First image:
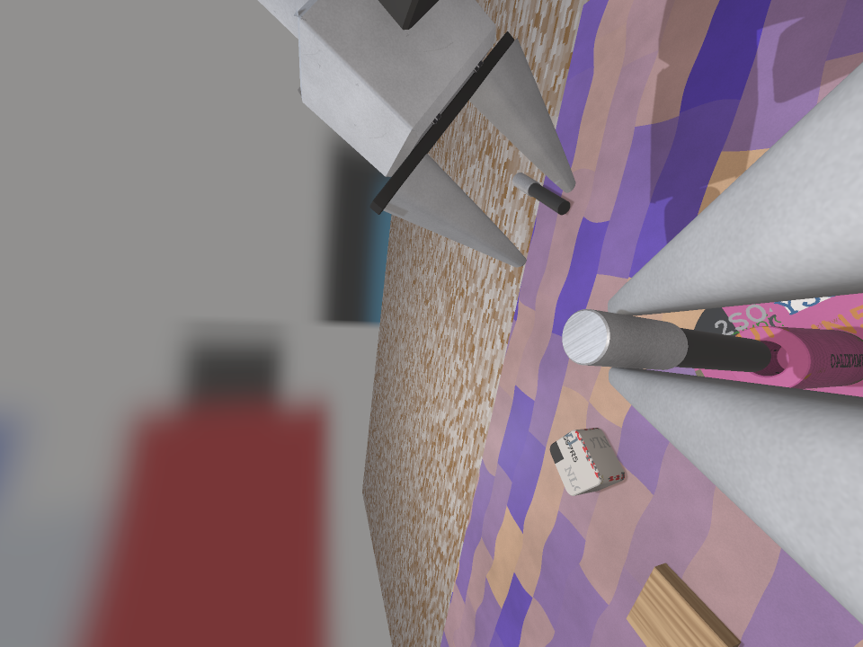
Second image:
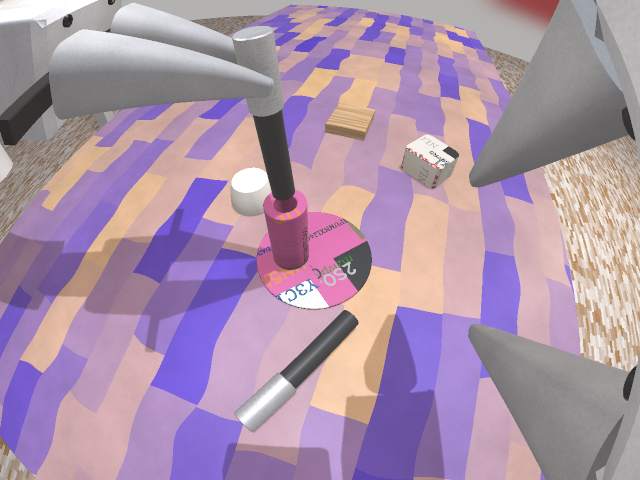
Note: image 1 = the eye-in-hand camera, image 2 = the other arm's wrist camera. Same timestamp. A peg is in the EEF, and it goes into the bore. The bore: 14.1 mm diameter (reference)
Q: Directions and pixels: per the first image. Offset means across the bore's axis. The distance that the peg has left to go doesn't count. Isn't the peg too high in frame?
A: Yes
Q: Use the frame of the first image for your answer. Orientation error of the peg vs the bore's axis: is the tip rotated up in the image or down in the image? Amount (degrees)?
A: Down, 3.2 degrees
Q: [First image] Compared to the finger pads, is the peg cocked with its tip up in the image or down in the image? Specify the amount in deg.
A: Down, 3.7 degrees
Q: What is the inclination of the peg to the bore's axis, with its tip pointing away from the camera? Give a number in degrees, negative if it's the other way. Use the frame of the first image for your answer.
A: 3.7
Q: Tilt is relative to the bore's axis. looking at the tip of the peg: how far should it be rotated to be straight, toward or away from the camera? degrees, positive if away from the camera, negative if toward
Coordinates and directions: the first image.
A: -3.7°
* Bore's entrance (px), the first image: (763, 358)
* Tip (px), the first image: (748, 355)
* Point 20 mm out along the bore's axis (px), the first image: (733, 358)
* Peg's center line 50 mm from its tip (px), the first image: (671, 346)
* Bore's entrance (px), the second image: (285, 203)
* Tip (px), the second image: (283, 191)
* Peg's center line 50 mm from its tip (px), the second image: (268, 117)
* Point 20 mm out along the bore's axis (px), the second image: (282, 177)
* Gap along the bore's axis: 10.4 mm
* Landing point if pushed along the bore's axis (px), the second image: (285, 204)
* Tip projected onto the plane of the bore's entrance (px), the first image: (763, 355)
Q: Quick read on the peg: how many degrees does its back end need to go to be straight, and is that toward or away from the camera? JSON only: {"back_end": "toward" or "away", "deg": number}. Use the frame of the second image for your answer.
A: {"back_end": "away", "deg": 3.1}
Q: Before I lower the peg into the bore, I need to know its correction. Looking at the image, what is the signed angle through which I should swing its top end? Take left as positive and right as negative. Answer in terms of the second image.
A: -3.8°
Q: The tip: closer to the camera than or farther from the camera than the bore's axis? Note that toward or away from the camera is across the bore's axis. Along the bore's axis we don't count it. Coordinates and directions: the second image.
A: Closer
